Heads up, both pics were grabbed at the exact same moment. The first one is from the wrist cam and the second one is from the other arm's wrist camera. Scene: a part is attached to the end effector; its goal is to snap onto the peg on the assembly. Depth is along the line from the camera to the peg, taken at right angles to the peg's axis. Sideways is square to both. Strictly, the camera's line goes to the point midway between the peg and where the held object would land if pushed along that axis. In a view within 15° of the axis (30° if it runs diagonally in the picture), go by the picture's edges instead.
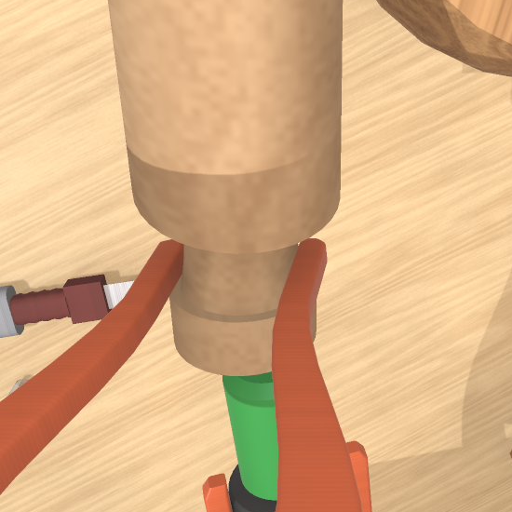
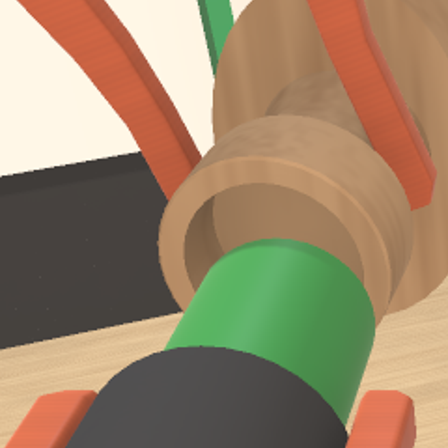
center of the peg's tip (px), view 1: x=269, y=360
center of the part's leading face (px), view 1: x=246, y=333
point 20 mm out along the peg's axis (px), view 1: x=254, y=261
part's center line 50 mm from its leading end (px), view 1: x=230, y=37
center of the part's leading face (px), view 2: x=273, y=267
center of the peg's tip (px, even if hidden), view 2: x=291, y=309
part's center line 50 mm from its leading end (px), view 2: x=391, y=80
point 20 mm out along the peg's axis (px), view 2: x=329, y=223
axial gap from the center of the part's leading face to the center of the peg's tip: 7.1 mm
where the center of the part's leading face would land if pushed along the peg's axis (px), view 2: x=257, y=299
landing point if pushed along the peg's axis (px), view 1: x=252, y=367

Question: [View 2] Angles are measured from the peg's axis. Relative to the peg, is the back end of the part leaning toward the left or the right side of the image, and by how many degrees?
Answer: Toward the right side, 3.2 degrees

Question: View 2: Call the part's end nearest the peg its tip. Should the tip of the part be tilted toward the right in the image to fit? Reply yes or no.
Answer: yes

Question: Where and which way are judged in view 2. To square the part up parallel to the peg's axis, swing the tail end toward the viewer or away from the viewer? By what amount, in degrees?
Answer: away, 4.0°
